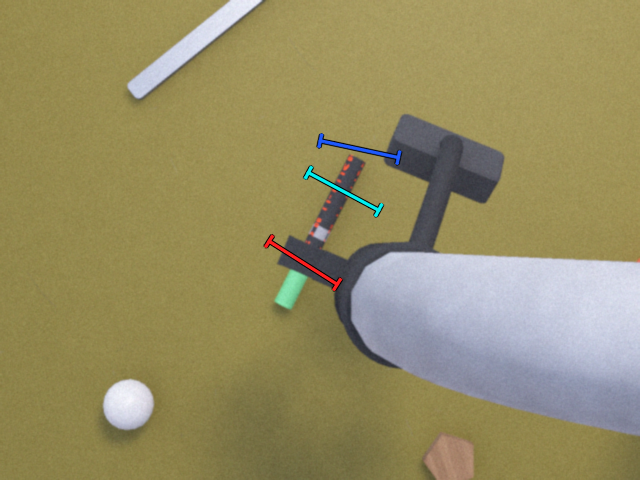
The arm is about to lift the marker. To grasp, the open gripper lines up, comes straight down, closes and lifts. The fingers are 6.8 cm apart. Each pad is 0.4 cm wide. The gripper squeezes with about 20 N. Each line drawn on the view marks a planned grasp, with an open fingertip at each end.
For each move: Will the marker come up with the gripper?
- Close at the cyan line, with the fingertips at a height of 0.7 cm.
Yes.
